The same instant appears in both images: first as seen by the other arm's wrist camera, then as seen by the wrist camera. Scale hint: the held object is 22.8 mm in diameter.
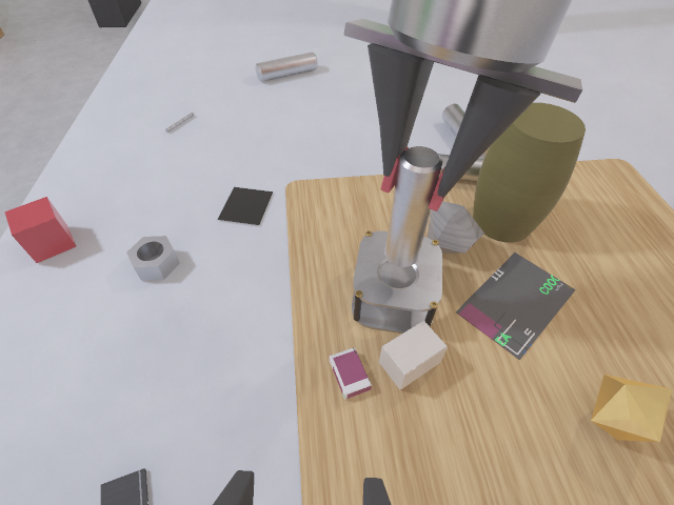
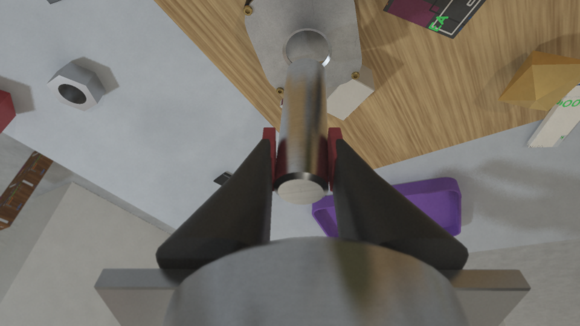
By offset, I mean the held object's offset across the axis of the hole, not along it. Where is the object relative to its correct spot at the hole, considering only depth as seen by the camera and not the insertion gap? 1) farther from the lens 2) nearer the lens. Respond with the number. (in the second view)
1
